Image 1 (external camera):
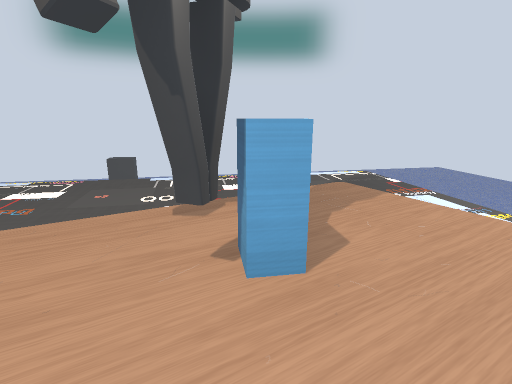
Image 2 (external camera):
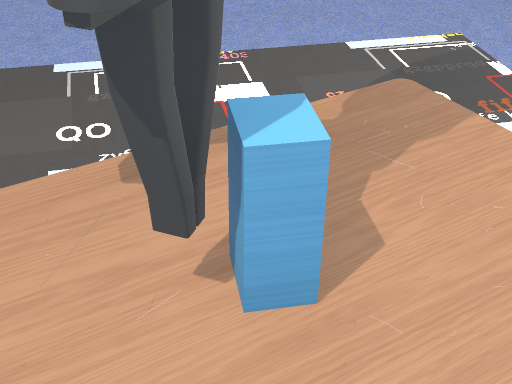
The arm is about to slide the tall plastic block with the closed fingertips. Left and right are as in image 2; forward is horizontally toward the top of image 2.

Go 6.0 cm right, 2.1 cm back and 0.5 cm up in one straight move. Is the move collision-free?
No
